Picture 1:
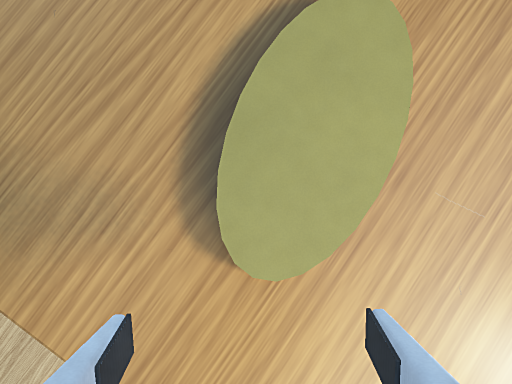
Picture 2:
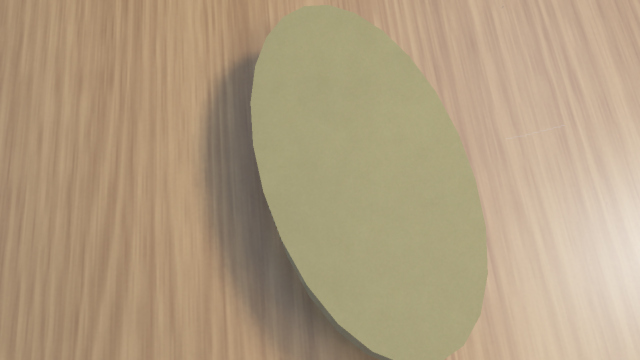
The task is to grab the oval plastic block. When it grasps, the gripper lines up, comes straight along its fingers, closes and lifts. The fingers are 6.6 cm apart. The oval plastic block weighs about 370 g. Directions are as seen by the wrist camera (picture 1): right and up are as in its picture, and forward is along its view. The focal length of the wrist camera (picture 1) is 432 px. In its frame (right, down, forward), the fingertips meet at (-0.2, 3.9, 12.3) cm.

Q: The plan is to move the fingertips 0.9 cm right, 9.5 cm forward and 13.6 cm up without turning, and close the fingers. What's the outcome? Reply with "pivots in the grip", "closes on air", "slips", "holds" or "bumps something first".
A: closes on air
